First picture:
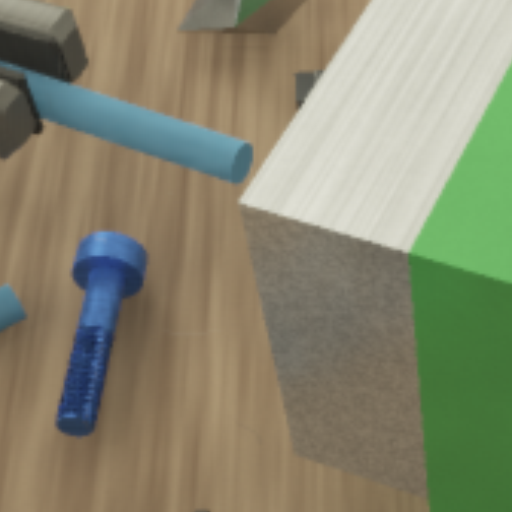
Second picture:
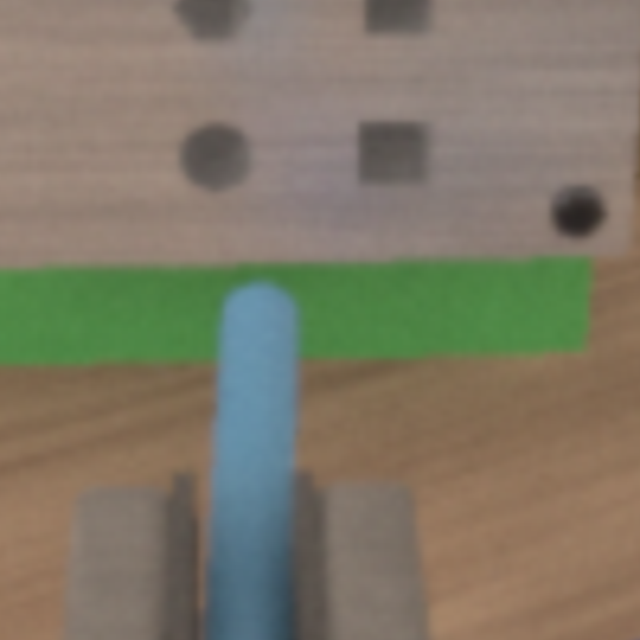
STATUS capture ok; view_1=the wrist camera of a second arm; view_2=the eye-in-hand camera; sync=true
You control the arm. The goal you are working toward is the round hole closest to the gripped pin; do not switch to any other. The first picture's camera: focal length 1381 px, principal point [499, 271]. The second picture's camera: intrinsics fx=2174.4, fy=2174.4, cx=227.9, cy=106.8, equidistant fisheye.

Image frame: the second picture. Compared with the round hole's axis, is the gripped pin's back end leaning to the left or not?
yes

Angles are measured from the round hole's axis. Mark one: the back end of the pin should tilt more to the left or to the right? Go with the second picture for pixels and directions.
right
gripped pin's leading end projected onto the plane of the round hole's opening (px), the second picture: [255, 174]
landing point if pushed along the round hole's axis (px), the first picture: [399, 208]
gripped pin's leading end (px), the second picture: [260, 316]

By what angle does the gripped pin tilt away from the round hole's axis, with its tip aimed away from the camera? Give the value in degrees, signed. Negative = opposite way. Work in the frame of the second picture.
0.8
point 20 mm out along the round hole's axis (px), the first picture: [282, 146]
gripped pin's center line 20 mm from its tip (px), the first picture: [124, 124]
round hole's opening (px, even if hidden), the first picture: [409, 182]
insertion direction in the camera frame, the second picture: [-0.01, -0.46, 0.89]
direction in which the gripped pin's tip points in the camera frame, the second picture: [0.03, -0.45, 0.89]

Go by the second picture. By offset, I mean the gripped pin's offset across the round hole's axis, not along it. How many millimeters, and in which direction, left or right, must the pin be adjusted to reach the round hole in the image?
3.6 mm, left
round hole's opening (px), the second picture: [217, 157]
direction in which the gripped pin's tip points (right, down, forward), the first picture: [0.92, 0.31, -0.23]

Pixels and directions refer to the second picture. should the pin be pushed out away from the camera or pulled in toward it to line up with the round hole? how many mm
pulled in toward the camera, 1.9 mm

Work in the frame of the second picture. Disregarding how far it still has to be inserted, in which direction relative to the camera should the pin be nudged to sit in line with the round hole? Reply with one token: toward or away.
toward
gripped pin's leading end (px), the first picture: [242, 163]
